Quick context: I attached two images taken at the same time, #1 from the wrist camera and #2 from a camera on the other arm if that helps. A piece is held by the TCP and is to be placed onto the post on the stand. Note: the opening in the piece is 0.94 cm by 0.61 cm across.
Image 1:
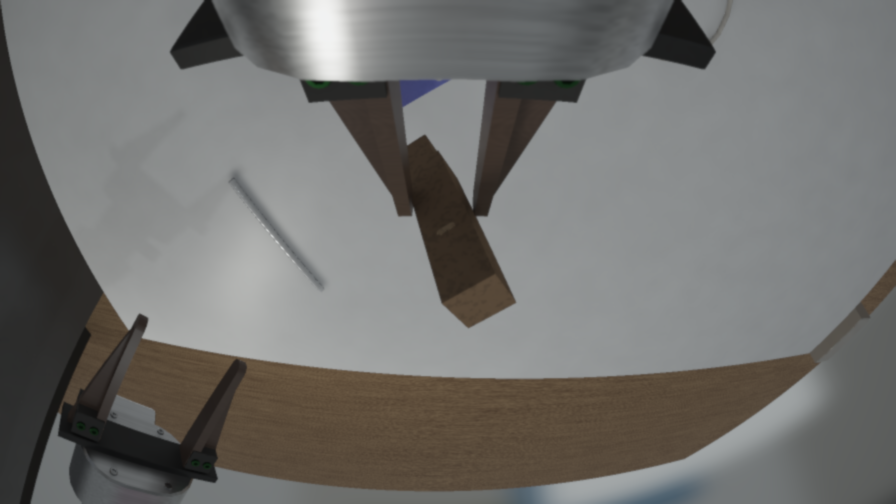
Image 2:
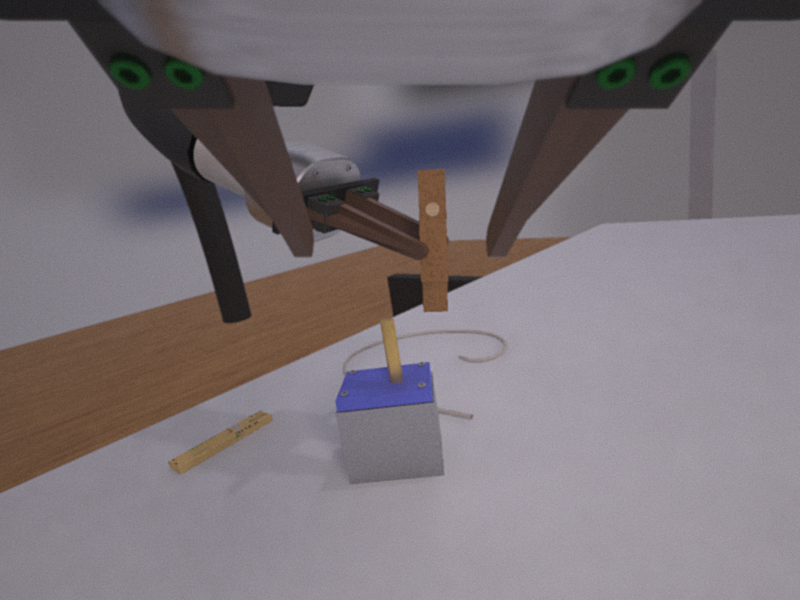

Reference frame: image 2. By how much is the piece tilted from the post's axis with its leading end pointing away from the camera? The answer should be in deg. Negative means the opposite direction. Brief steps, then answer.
If it were straight, the piece would be seen about 74° from end-on
It's seen about 83° from end-on
Its rear end leans 83 - 74 = 9° away from the camera, so its leading end points towards the camera
Final answer: -9

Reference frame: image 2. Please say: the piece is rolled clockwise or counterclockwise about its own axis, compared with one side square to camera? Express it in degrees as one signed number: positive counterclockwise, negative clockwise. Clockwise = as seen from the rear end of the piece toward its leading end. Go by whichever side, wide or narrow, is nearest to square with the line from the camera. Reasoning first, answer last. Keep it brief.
Across its leading end, its midline runs from (423, 311) to (447, 310)
Square to the camera, that would run from (423, 311) to (447, 310)
So it's rolled about 0°
Final answer: 0

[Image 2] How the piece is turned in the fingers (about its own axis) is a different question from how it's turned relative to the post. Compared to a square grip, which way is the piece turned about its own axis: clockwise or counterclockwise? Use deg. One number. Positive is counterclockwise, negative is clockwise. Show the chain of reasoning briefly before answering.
Across its leading end, its midline runs from (423, 311) to (447, 310)
Square in the fingers, that would run from (425, 310) to (446, 311)
So it's rolled about 30° counterclockwise
Final answer: 30

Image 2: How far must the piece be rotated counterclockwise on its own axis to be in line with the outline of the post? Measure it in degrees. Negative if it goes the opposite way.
1

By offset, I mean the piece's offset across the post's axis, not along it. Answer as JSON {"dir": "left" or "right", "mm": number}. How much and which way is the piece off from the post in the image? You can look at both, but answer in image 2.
{"dir": "right", "mm": 31.6}

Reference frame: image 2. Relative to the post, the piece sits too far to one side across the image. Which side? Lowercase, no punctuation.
right

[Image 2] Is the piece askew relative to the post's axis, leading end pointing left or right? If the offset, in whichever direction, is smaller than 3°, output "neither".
Left
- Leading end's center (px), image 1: (422, 153)
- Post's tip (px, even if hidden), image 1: (378, 98)
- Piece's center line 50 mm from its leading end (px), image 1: (449, 222)
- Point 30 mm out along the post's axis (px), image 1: (369, 128)
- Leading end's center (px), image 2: (435, 310)
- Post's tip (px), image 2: (386, 320)
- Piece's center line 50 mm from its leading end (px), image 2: (433, 231)
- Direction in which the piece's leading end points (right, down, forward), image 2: [0.04, 0.99, 0.10]
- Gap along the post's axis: 1.7 mm
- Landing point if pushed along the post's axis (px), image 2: (436, 313)
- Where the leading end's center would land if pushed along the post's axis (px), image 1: (422, 151)

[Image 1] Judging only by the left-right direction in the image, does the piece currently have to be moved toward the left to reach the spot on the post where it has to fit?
Yes
